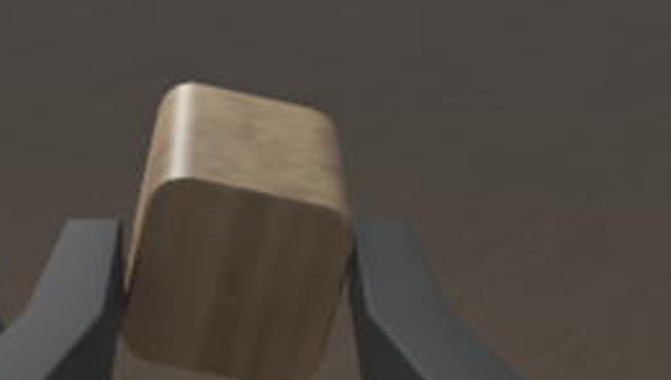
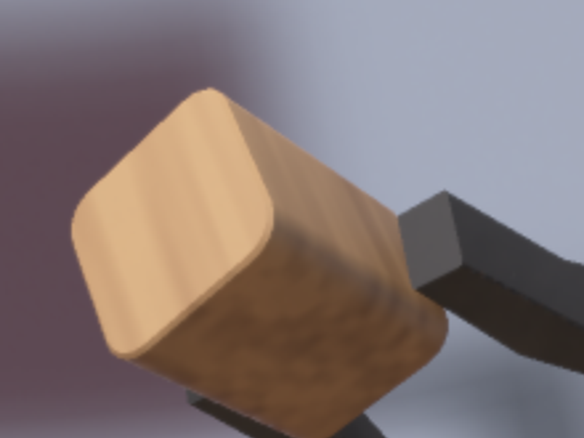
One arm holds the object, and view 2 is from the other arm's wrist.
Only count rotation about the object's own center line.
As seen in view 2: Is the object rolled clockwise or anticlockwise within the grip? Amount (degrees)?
13° anticlockwise

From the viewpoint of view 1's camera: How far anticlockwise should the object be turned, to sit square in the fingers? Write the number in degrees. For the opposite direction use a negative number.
13
